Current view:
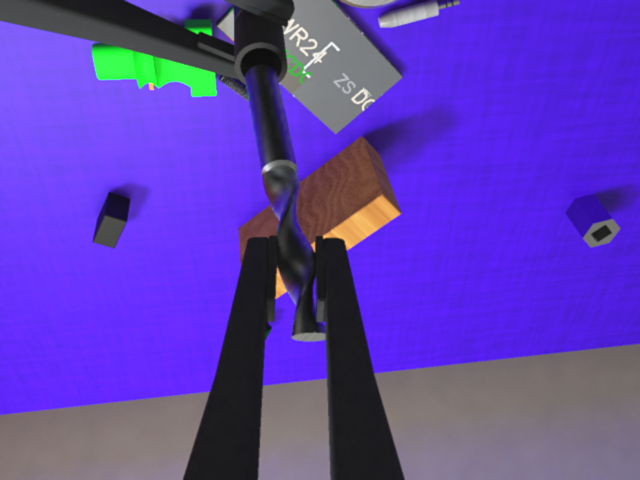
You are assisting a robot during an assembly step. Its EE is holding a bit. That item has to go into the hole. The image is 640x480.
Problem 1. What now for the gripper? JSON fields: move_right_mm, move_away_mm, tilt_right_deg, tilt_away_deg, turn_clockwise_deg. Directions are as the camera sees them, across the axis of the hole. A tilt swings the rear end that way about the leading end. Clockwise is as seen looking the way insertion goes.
{"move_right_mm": 0.3, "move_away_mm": -2.1, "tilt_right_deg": -5, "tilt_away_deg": -10, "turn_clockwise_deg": 0}
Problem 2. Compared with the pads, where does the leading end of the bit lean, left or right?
left
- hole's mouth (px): (261, 66)
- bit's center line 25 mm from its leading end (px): (271, 132)
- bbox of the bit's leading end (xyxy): [247, 64, 273, 85]
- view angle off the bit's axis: 41.8°
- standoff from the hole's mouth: 2 mm
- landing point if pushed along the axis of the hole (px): (260, 72)
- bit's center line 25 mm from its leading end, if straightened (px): (264, 122)
